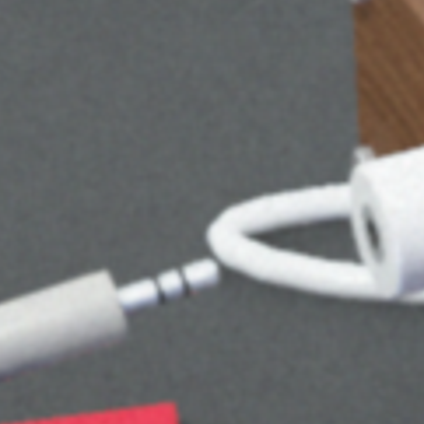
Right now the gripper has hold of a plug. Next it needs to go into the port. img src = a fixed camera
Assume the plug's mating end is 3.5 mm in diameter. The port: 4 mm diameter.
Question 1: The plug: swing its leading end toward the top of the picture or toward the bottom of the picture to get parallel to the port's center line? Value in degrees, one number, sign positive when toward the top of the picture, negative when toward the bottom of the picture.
-3
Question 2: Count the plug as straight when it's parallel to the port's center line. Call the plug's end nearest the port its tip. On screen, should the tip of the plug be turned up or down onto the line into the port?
down
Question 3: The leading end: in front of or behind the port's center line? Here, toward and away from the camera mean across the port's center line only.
Behind
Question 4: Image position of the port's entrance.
(373, 234)
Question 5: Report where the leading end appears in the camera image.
(216, 271)
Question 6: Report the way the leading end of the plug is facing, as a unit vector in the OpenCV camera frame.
[0.93, -0.34, 0.16]
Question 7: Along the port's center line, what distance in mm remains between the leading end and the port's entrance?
12 mm
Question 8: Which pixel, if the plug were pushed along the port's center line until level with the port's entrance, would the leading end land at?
(301, 249)
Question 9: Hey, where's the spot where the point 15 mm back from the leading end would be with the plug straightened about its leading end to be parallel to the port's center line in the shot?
(107, 301)
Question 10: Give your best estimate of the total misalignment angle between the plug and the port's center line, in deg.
4
